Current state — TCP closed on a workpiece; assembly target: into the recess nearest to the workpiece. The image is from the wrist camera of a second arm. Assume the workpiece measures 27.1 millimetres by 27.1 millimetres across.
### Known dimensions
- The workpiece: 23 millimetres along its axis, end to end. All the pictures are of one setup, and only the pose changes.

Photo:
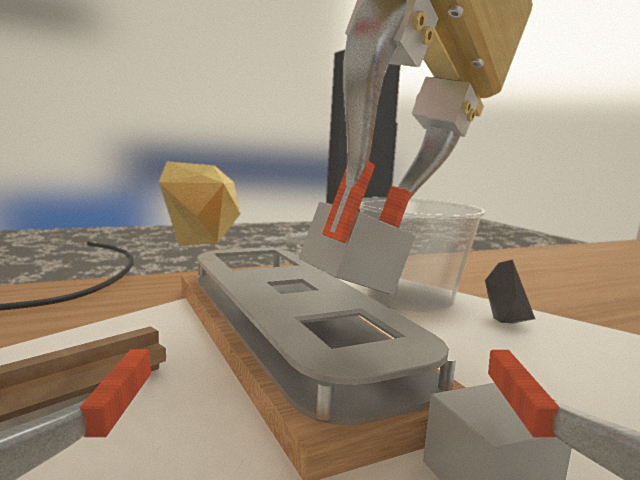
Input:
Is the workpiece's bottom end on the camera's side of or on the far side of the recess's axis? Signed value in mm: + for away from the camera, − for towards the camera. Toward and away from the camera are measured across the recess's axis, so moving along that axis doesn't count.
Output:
+1

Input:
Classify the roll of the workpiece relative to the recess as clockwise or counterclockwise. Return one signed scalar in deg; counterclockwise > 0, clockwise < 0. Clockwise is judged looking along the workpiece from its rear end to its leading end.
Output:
+3

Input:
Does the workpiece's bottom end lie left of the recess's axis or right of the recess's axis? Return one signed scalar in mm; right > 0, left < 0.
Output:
-2

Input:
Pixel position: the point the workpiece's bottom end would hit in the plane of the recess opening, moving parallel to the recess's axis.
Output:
x=341, y=325

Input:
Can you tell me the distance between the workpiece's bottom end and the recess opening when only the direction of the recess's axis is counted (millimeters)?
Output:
19 mm

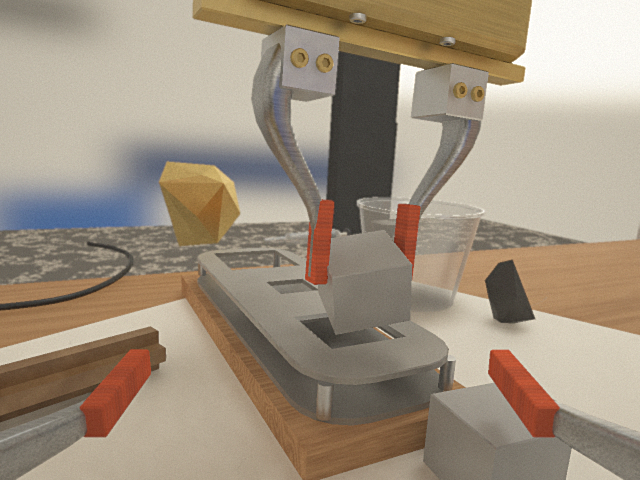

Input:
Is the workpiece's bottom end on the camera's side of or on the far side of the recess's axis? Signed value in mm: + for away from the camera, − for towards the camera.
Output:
-2

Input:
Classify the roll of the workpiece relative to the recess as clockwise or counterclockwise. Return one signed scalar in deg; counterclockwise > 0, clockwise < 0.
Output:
-14

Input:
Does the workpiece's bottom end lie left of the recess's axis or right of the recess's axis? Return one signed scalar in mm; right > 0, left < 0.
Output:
+5

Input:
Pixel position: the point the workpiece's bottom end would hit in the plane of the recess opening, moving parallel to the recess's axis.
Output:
x=360, y=329

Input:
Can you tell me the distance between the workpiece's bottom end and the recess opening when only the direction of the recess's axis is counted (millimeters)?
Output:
9 mm

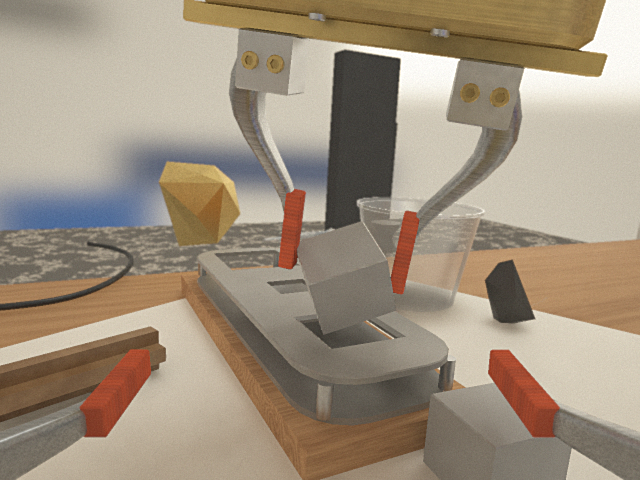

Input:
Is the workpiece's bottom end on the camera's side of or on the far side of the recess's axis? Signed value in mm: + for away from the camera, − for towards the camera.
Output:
0

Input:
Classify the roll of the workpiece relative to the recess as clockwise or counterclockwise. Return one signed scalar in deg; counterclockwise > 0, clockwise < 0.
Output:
-15

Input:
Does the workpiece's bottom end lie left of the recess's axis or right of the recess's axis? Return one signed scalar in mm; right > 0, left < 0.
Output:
0

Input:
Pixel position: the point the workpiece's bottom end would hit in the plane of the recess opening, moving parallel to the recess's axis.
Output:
x=347, y=326

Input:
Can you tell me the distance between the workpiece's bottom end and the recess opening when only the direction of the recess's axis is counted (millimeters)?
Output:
11 mm
